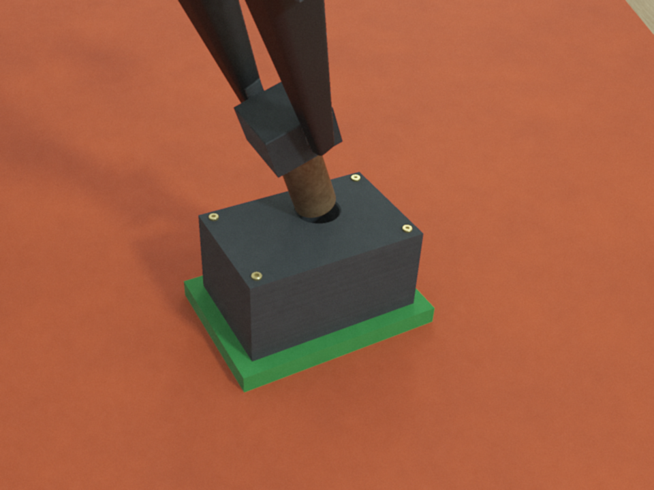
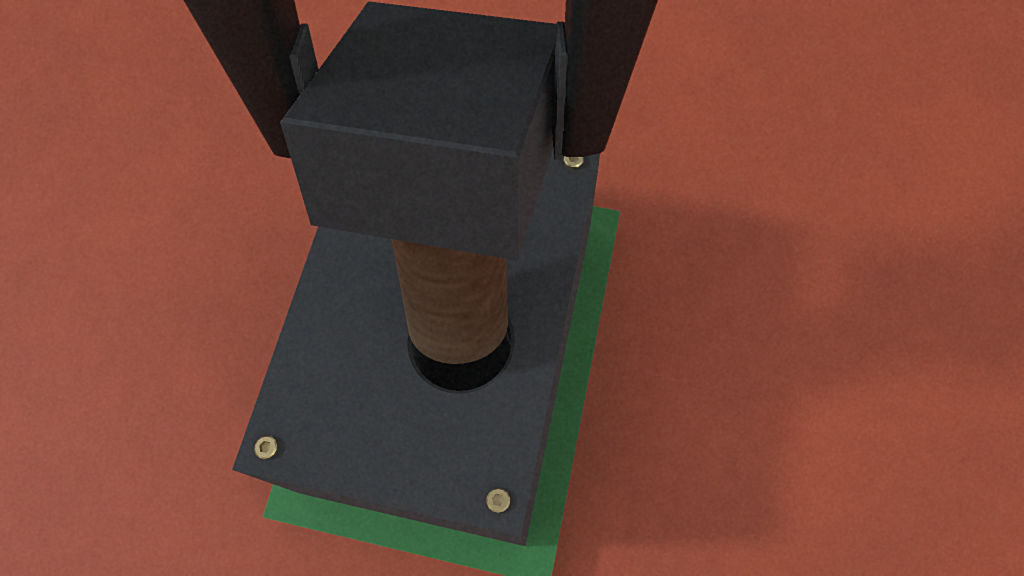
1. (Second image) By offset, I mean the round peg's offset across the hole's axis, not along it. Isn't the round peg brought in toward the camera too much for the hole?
No
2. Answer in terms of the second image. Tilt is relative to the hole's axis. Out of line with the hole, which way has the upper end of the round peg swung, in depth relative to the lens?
Away from the lens
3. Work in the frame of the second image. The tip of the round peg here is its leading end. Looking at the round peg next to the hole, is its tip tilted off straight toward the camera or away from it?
Its tip is tilted off toward the camera.
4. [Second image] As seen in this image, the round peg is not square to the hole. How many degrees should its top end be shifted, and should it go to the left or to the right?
8 degrees, to the left
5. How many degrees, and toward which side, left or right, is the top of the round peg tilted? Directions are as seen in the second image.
8 degrees, right
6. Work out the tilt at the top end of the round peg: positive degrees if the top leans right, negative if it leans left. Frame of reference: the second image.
+8°
